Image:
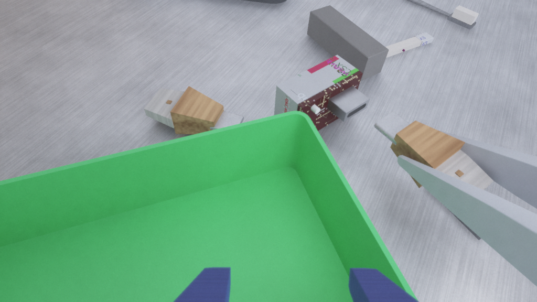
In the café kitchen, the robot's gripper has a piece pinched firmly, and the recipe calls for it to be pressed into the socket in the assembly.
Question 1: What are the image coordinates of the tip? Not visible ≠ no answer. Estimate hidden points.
[384, 118]

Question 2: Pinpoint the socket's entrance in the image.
[356, 110]

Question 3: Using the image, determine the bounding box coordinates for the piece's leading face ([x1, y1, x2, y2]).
[373, 110, 394, 127]

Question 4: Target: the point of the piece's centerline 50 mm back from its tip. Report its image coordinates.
[449, 172]

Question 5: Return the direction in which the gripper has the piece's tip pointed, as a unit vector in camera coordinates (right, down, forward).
[-0.59, -0.65, 0.48]

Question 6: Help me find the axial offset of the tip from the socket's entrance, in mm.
21 mm

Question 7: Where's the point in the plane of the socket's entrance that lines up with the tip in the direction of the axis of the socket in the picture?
[360, 100]

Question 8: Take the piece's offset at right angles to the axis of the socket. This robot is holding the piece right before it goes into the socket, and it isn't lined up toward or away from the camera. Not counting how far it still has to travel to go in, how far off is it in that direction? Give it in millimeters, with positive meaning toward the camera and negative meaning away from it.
+7 mm

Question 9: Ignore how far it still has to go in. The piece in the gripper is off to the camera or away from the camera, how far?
To the camera, 7 mm.

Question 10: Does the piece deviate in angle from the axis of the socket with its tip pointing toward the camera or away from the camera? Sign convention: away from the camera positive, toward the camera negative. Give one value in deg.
1.4

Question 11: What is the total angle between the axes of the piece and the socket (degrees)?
2.0°
